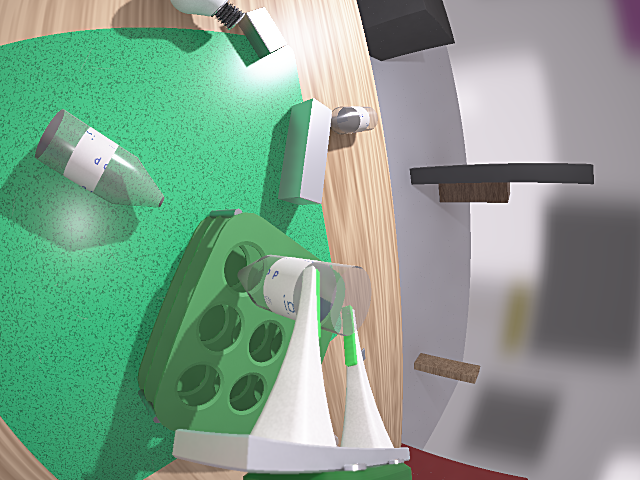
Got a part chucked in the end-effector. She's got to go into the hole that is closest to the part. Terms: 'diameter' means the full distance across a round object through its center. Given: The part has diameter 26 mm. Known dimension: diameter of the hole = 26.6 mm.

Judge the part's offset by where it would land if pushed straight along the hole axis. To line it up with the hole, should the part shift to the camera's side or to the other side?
the other side

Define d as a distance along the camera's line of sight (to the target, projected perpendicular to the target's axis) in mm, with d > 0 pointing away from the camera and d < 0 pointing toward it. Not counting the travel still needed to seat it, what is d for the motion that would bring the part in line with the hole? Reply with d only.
2.1

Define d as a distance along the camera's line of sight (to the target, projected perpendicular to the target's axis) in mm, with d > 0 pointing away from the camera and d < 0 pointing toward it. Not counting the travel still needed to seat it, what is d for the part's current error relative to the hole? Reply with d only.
-2.1

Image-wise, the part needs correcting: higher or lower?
Higher
